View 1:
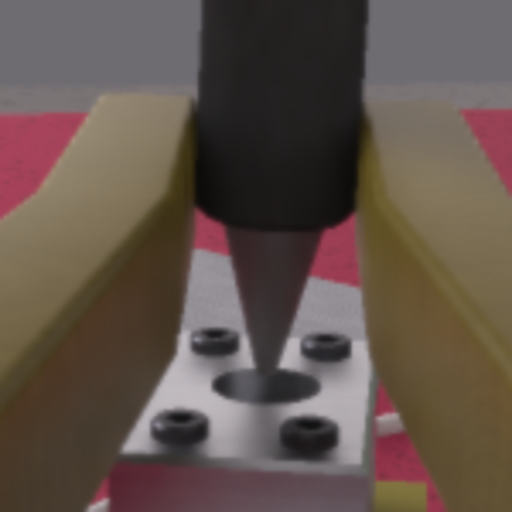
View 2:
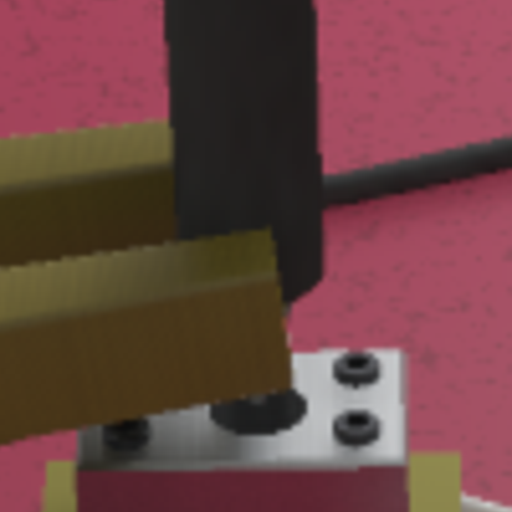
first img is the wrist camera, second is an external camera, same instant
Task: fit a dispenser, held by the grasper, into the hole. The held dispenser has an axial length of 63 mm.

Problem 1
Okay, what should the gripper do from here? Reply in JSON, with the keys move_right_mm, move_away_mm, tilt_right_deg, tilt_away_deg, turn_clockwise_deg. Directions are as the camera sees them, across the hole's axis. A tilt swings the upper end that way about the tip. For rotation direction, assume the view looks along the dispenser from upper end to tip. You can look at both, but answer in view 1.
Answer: {"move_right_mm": 0.1, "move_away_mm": 0.0, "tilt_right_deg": -2, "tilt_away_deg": 0, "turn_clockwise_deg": 0}
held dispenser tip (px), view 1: (265, 372)
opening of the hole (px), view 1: (266, 385)
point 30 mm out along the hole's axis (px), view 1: (273, 84)
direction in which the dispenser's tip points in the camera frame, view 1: [-0.05, 0.98, 0.19]
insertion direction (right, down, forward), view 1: [-0.02, 0.98, 0.19]
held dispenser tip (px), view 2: (258, 397)
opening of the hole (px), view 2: (258, 408)
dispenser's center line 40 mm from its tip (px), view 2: (243, 82)
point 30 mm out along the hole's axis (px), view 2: (246, 171)
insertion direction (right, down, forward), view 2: [-0.01, 0.80, 0.60]
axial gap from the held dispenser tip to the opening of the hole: 1.3 mm
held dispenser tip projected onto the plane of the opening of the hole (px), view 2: (258, 408)
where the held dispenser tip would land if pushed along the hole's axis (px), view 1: (265, 385)
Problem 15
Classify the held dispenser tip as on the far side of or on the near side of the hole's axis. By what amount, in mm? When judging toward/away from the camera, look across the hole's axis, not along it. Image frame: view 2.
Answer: far side, 0.1 mm
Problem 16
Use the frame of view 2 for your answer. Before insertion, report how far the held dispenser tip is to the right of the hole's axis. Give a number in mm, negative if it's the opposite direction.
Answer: 0.0
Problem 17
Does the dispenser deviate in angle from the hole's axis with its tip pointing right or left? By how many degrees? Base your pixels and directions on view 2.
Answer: 0°
